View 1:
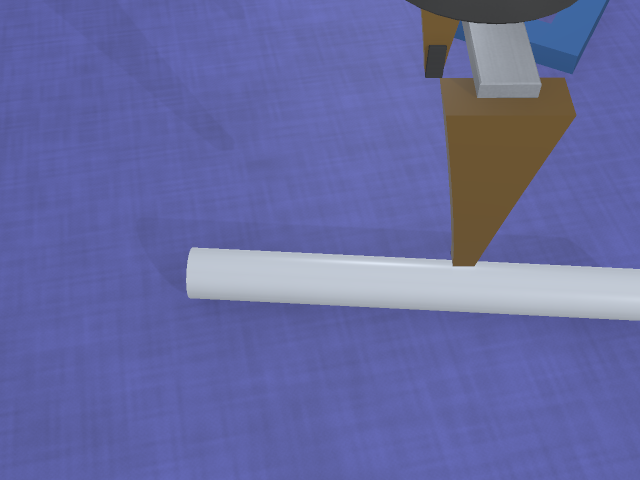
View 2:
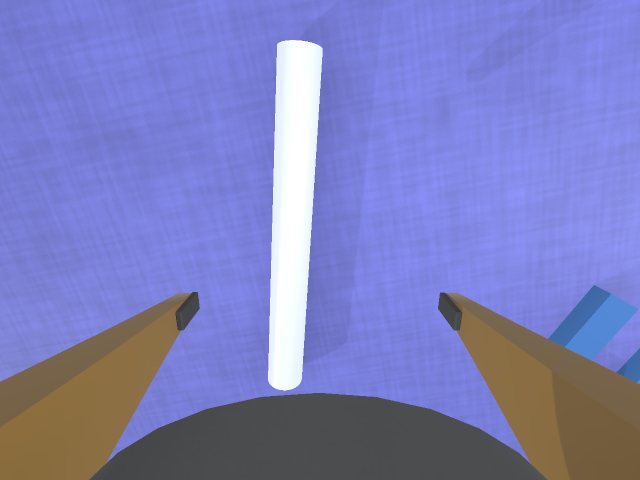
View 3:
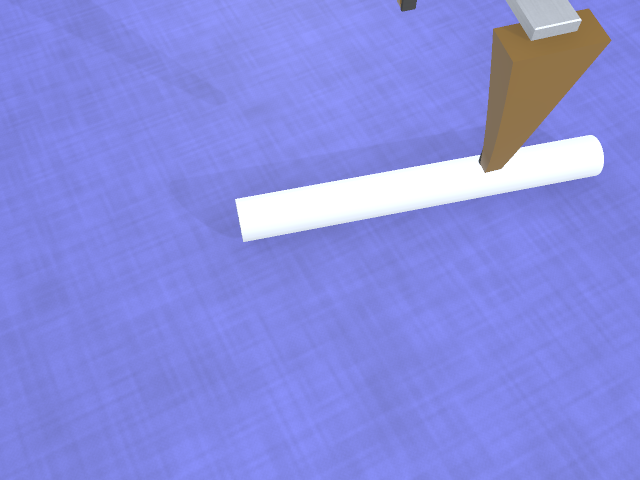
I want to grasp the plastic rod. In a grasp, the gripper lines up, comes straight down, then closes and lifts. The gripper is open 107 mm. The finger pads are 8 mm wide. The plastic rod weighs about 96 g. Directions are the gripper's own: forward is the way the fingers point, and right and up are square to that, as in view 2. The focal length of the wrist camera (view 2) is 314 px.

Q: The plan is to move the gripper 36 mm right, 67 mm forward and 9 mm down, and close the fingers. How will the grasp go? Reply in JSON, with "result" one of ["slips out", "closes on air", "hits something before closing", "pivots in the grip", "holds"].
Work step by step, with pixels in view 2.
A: Open fingertips: (292, 264) and (454, 264)
Their height above the table: 14 mm
Way in: a finger hits the plastic rod at (288, 276).
Answer: {"result": "hits something before closing"}

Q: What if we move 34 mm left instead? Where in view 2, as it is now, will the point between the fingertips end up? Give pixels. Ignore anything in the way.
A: (243, 300)

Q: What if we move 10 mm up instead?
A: (319, 280)
